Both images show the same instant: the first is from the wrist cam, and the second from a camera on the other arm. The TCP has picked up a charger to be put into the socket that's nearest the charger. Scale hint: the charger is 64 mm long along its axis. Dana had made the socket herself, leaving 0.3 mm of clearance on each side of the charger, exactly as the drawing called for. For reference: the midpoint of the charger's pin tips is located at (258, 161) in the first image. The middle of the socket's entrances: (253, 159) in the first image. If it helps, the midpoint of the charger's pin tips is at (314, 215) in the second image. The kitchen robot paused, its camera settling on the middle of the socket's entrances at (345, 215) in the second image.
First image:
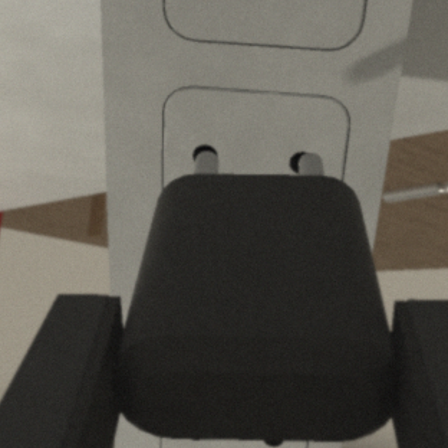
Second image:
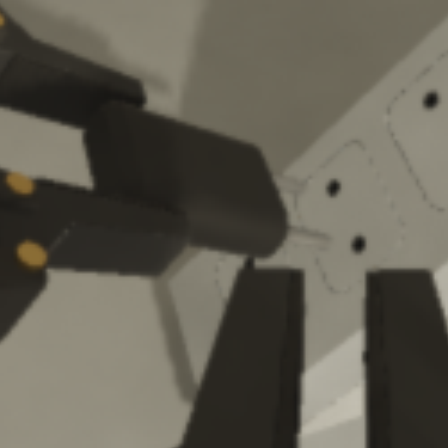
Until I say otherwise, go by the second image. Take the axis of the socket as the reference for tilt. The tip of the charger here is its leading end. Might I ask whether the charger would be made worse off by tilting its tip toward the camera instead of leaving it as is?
Yes
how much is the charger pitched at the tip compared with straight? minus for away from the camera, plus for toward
+2.3°
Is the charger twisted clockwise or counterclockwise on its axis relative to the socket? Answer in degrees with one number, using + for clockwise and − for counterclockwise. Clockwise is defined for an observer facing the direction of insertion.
-3.1
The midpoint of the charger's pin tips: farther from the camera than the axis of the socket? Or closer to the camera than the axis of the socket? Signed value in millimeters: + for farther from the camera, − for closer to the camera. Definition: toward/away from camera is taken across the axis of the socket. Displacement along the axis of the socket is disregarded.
+3.4
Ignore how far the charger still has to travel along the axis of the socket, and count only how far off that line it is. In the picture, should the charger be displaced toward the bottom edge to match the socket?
No
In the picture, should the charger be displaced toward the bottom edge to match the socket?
No
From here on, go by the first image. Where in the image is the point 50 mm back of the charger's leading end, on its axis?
(256, 331)
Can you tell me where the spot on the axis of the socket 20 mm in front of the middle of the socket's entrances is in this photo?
(248, 211)
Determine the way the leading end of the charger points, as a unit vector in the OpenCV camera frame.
[0.02, -0.44, 0.90]
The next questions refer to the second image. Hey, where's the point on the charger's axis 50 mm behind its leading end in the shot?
(156, 174)
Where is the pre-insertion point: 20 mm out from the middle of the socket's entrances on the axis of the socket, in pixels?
(294, 201)
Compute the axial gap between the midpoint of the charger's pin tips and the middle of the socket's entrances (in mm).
8.3 mm
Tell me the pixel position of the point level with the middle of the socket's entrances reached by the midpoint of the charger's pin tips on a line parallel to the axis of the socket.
(334, 220)
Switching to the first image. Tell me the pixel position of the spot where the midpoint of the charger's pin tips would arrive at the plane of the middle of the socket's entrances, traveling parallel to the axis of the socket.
(260, 142)
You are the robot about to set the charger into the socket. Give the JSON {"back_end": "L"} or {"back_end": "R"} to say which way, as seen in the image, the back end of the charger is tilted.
{"back_end": "R"}
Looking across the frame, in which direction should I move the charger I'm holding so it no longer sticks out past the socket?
To the left.
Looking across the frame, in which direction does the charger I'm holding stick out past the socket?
To the right.
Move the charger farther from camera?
Yes
